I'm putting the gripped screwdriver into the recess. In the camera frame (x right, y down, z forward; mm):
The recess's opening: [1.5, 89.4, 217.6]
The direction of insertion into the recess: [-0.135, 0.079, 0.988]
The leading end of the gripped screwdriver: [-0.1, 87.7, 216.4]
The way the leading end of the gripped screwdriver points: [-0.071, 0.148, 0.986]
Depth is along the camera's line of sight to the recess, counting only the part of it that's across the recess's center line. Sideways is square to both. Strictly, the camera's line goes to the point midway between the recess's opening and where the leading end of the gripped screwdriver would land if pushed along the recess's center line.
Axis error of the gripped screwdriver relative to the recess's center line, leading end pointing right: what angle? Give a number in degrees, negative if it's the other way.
2

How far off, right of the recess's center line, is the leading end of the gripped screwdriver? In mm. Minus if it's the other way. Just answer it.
-1.0

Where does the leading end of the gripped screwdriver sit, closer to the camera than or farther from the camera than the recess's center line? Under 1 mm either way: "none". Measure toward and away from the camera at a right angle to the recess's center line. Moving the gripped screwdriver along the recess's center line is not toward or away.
Closer

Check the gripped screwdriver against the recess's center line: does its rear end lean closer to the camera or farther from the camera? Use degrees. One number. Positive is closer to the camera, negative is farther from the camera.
5
